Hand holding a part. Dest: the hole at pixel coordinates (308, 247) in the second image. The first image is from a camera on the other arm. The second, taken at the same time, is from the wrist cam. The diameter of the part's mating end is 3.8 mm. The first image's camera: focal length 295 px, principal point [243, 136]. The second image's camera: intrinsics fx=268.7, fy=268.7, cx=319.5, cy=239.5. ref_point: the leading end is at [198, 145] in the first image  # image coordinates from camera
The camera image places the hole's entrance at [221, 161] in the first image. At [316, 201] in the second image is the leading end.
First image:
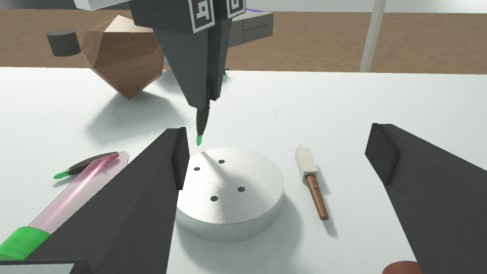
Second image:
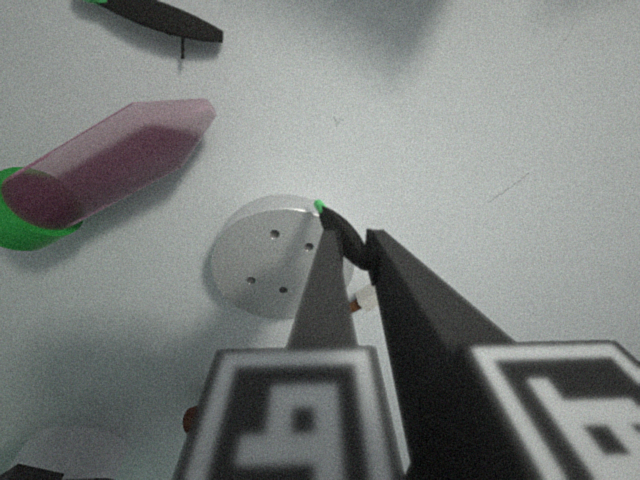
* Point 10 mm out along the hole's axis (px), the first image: [220, 148]
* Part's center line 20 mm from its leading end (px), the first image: [202, 117]
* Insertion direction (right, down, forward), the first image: [0.00, 0.84, 0.54]
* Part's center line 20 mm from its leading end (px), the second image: [336, 227]
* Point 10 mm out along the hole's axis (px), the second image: [310, 260]
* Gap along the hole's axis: 1 mm
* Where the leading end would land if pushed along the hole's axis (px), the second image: [315, 199]
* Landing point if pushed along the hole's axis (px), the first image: [198, 147]
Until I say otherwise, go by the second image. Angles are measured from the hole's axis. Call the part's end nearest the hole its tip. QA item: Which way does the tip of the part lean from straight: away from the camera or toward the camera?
The tip leans 4° toward the camera.
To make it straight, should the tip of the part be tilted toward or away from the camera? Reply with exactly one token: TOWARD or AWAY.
AWAY
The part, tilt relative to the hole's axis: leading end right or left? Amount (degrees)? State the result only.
14° left
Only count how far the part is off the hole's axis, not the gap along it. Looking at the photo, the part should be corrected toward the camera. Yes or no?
No
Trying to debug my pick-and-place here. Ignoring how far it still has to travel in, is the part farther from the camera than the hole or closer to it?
Closer
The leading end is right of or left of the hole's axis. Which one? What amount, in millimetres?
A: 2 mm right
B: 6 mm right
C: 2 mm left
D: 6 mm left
B
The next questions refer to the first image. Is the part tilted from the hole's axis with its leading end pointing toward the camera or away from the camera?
Toward
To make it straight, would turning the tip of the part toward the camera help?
No
